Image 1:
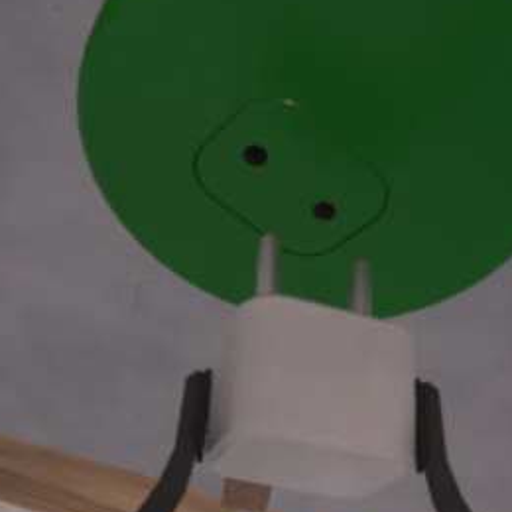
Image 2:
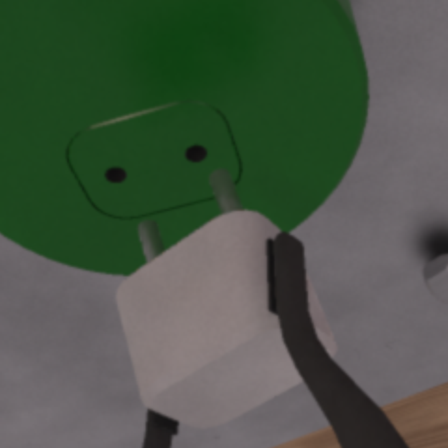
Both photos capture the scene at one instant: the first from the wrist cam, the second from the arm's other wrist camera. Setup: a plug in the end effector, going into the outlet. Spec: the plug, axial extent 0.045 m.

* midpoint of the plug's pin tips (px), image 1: [316, 251]
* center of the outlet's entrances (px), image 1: [290, 184]
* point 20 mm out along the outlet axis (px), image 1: [278, 255]
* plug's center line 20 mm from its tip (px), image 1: [313, 343]
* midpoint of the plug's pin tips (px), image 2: [182, 200]
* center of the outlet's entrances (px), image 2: [155, 164]
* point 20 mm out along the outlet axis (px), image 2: [157, 231]
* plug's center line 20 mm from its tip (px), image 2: [206, 275]
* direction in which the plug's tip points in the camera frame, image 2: [-0.24, -0.83, 0.50]
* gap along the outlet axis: 16.1 mm
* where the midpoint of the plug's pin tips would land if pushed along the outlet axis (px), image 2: [179, 147]
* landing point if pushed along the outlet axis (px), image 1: [324, 195]
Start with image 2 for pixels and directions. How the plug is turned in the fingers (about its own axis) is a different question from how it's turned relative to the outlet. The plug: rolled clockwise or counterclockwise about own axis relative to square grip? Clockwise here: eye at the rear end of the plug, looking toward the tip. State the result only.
clockwise
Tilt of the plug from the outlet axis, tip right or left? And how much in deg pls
left, 12°
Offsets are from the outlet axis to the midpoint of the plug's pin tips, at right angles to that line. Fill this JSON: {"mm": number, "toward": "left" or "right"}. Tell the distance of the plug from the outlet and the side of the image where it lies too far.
{"mm": 5.4, "toward": "right"}
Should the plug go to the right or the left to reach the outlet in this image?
The left
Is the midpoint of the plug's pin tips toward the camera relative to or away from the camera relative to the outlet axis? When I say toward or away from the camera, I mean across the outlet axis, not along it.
toward
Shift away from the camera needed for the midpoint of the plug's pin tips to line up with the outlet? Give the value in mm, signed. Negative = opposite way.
4.7
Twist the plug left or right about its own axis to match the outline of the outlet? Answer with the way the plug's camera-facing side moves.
right
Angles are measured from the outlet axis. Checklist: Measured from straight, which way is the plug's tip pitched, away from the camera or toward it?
The tip is pitched 3° toward the camera.
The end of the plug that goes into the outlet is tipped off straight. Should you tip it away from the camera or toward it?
away
